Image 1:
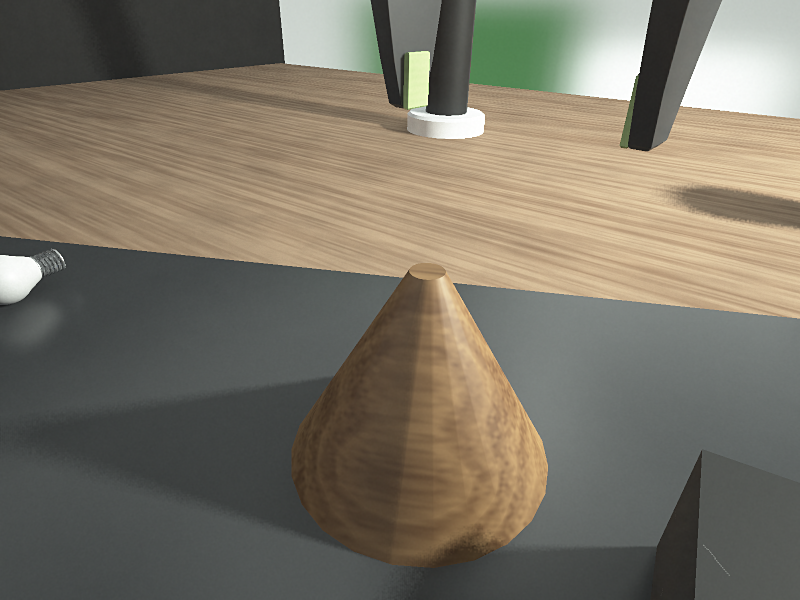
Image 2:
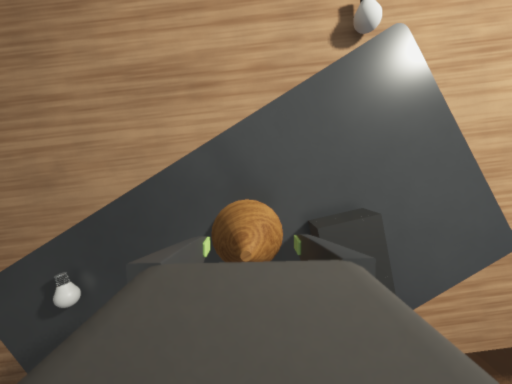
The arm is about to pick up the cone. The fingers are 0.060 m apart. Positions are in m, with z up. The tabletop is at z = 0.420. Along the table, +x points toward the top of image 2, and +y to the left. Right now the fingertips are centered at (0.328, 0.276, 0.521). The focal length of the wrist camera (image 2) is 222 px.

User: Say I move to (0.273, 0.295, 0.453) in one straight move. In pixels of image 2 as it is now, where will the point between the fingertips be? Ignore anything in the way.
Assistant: (234, 273)

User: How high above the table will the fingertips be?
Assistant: 0.033 m

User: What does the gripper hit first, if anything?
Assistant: Nothing

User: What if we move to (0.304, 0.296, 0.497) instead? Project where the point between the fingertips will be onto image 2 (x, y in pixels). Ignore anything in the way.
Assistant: (227, 260)

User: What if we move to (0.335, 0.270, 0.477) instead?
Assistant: (258, 219)

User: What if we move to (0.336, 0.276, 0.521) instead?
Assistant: (252, 231)

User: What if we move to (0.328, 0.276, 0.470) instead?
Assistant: (251, 225)

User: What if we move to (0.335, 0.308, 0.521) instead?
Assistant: (206, 233)

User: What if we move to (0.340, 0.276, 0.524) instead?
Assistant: (252, 226)

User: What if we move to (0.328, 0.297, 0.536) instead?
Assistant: (220, 249)

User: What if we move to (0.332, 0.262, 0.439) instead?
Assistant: (264, 214)
